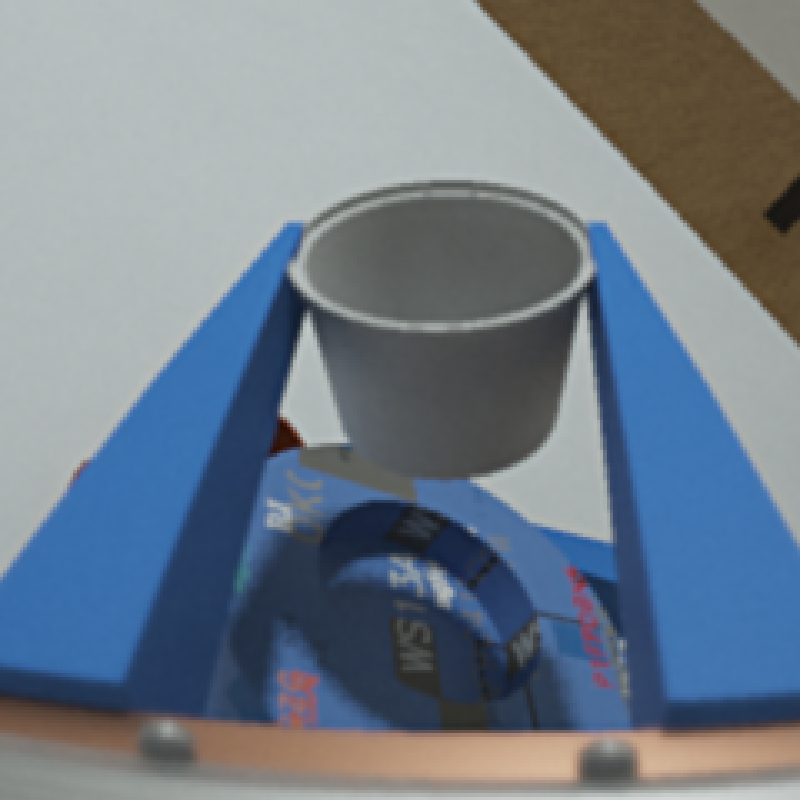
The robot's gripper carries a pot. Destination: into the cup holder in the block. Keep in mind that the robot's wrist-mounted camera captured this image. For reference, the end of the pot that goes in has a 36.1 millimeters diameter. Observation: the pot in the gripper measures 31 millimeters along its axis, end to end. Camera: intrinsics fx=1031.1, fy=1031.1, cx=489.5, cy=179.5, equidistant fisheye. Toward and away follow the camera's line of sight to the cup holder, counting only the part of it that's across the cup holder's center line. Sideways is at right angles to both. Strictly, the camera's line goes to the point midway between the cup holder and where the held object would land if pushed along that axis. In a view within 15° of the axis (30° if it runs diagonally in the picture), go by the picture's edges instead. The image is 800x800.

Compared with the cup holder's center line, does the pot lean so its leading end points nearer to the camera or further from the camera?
Further
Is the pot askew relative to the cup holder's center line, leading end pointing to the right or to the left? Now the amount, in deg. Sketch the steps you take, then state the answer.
Leading end at (448, 409)
30 mm back along its center line: (443, 250)
If it were straight, that would be at (547, 274)
The difference has a component of 94.4 px to the left
At about 6.56 px/mm, that's 94.4 / 6.56 = 14.4 mm
Its rear end leans asin(14.4 / 30) = 29° that way, so its leading end points to the right
=> 29° right
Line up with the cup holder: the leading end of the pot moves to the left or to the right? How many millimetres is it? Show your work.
Leading end at (448, 409), cup holder at (433, 596)
Gap along the axis ≈ 36.3 mm
Pushed straight in, it lands at (350, 540)
Its miss has a component of 100.3 px to the left
Scale that way ≈ 5.43 px/mm
Offset = 100.3 / 5.43 = 18.5 mm
=> 18.5 mm right
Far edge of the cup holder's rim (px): (477, 535)
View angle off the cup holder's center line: 49°
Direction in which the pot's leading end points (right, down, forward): [0.01, 0.91, 0.42]
